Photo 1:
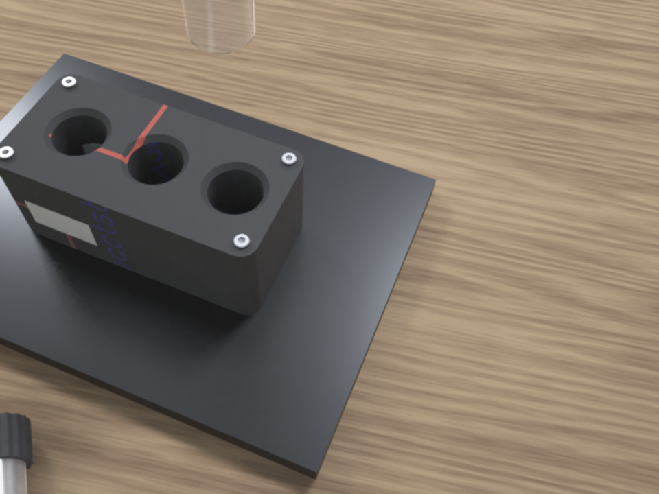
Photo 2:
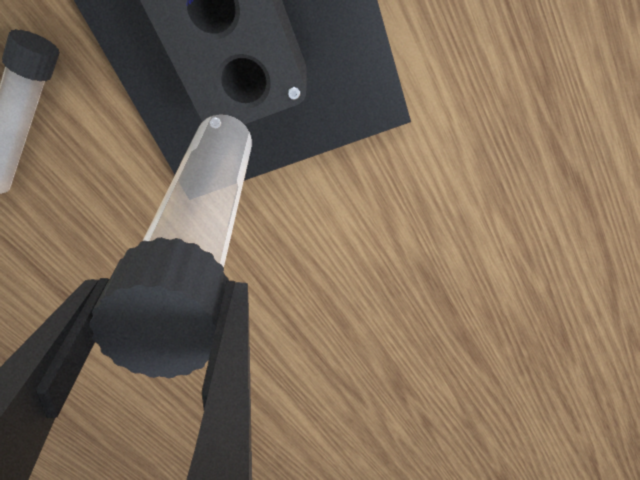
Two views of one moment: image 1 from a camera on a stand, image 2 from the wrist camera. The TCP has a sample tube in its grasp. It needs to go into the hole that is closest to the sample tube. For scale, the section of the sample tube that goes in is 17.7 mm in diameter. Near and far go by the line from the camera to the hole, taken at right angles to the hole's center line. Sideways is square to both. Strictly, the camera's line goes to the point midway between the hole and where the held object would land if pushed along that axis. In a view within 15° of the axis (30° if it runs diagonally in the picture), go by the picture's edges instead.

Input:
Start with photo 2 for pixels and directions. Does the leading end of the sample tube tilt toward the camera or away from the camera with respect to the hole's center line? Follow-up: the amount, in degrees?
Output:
0°
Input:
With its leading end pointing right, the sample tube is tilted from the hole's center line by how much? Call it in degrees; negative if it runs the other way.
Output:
0
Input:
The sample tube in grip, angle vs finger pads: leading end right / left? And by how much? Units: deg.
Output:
0°
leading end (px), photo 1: [221, 33]
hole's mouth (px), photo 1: [235, 188]
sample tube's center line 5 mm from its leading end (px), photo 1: [219, 17]
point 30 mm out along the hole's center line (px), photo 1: [228, 128]
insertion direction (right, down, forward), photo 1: [-0.05, 0.54, 0.84]
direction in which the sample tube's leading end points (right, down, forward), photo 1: [-0.06, 0.54, 0.84]
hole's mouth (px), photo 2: [243, 82]
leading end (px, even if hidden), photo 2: [224, 140]
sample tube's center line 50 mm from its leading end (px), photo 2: [196, 219]
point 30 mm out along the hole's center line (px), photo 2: [235, 104]
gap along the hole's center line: 6.57 cm
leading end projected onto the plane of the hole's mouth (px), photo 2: [245, 83]
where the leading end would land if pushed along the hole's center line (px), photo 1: [237, 187]
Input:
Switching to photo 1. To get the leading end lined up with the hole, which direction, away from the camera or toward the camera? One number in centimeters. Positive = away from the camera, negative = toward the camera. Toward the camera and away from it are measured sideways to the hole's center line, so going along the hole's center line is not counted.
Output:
-0.03
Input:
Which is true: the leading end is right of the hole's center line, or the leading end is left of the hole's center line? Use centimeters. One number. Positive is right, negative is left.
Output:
0.09
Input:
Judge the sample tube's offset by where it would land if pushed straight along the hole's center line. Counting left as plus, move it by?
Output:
0.9 mm
